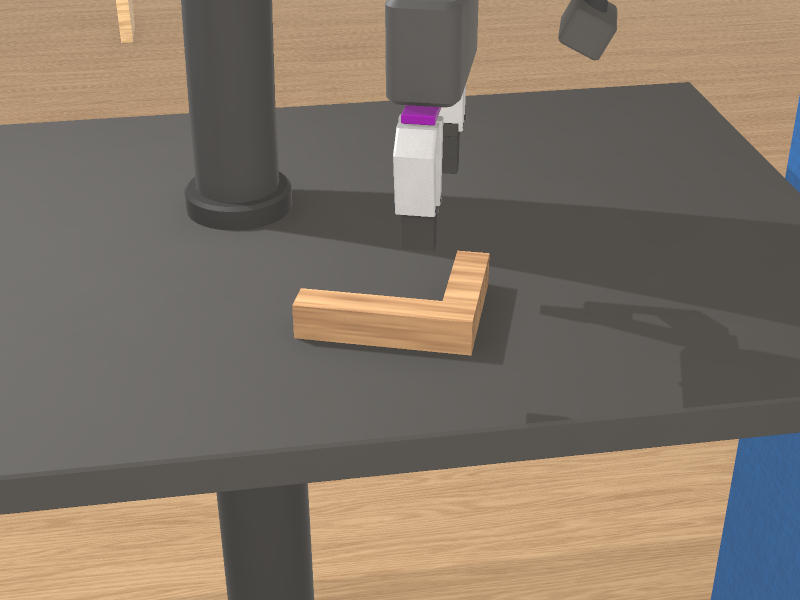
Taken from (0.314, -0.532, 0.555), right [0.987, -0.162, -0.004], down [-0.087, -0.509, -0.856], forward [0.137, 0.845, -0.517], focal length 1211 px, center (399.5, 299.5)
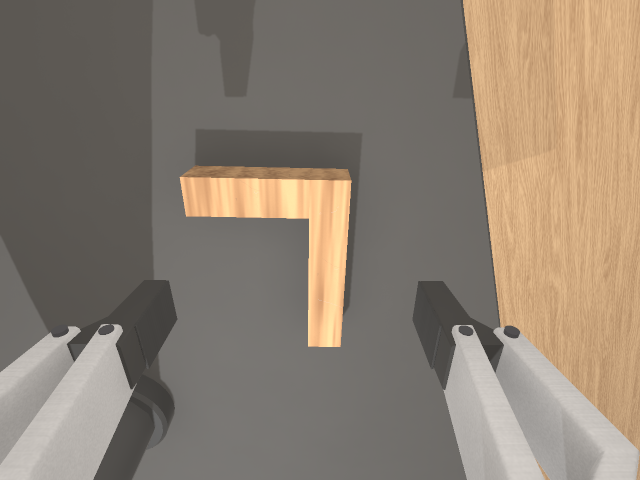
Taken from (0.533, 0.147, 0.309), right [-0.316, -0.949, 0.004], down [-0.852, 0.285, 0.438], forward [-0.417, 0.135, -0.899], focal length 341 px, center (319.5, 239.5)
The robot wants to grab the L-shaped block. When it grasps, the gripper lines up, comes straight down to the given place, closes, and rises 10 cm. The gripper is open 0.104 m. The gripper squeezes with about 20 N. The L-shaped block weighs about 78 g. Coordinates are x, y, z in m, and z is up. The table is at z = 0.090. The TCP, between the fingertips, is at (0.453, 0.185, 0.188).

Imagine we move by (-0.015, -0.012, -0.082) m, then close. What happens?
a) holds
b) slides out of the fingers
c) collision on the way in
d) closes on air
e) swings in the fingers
a

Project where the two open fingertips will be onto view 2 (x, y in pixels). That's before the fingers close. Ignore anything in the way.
(248, 238) and (405, 239)

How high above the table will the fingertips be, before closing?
0.016 m
